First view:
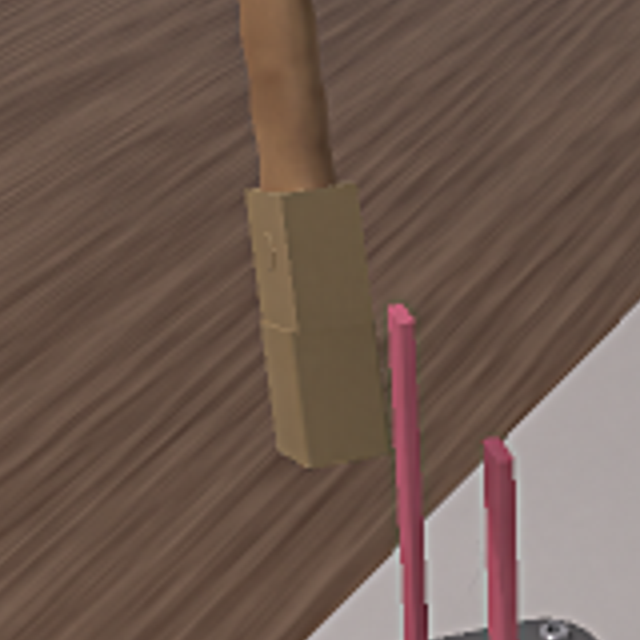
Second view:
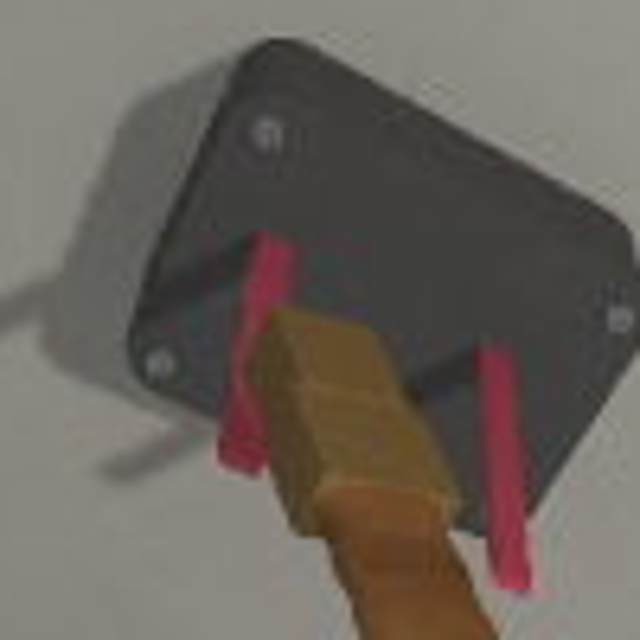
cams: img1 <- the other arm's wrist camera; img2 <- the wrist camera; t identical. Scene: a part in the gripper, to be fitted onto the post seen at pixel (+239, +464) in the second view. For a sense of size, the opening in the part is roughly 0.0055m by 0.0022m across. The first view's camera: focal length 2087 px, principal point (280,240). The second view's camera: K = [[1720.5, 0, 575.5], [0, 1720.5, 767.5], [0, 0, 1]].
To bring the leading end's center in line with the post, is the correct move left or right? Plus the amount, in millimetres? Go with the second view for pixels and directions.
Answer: 5.4 mm left
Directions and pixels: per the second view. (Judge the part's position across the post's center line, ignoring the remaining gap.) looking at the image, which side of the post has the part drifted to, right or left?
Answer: right
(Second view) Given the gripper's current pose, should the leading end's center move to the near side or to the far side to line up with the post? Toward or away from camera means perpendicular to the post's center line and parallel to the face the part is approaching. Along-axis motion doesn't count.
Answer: Far side
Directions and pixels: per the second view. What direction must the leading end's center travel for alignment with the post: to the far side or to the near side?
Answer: Far side
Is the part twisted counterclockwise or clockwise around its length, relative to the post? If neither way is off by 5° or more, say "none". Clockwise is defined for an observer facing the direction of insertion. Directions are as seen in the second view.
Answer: none
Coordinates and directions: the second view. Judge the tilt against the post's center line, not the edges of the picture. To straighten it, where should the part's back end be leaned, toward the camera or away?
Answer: It should be leaned toward the camera.
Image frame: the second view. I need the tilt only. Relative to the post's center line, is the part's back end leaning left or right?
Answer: Right
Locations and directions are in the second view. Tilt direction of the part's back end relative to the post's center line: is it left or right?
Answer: Right
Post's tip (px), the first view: (498,449)
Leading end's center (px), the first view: (333,453)
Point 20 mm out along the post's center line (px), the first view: (493,272)
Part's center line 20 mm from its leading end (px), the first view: (308,256)
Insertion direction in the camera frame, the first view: [0.07, 0.91, 0.40]
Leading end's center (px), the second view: (306,349)
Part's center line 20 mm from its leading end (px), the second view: (359,470)
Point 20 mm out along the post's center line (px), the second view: (225,564)
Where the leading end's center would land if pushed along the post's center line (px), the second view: (308,336)
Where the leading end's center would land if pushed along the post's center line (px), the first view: (335,479)
